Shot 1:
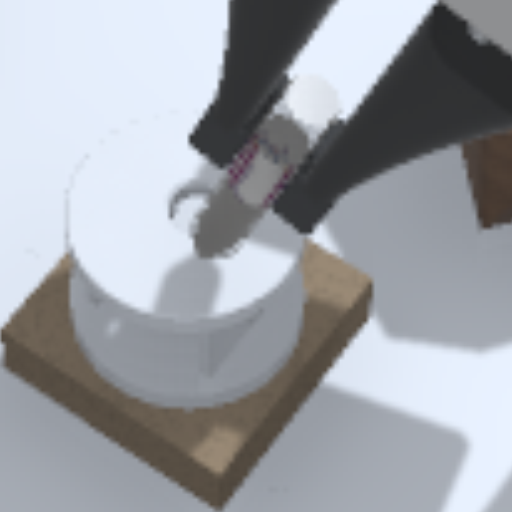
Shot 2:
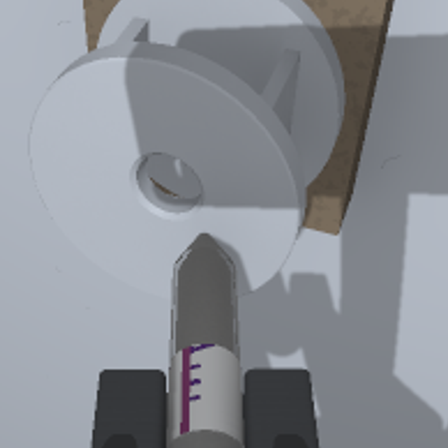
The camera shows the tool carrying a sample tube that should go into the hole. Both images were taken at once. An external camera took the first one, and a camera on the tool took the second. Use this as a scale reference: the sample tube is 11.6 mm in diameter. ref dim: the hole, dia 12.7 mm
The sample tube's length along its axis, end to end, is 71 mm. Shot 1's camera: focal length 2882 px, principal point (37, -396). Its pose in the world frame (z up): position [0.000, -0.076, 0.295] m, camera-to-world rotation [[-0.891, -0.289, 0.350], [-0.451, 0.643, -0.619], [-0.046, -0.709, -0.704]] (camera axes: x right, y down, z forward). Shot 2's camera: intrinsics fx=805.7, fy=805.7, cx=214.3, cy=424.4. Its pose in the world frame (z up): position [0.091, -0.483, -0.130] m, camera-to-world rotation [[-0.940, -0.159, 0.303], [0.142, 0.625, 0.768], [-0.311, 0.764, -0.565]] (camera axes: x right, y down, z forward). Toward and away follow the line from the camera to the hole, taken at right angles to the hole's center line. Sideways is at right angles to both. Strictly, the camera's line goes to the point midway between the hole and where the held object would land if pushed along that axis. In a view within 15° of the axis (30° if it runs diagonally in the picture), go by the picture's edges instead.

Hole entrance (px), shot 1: (197, 207)
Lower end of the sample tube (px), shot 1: (201, 253)
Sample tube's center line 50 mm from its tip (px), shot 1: (278, 148)
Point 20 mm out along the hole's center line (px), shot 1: (196, 154)
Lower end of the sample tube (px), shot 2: (204, 239)
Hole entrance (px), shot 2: (166, 187)
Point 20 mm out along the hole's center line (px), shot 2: (125, 258)
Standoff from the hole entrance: 1 mm
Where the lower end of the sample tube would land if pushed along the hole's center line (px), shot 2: (205, 236)
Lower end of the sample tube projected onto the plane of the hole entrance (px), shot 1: (201, 254)
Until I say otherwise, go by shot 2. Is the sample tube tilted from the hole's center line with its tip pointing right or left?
Left
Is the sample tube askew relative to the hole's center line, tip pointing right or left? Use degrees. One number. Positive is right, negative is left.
-15
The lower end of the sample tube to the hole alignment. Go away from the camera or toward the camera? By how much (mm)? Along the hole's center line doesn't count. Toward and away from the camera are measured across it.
Toward, 6 mm
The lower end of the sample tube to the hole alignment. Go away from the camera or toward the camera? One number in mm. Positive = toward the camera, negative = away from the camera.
6
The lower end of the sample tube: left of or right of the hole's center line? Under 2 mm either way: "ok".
Right
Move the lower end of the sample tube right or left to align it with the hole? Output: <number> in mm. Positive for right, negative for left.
-11
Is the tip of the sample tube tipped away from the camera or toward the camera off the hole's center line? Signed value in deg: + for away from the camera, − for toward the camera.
12
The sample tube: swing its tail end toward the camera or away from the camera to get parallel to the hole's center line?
Away
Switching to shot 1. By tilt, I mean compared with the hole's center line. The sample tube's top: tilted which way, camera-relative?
Toward the camera.
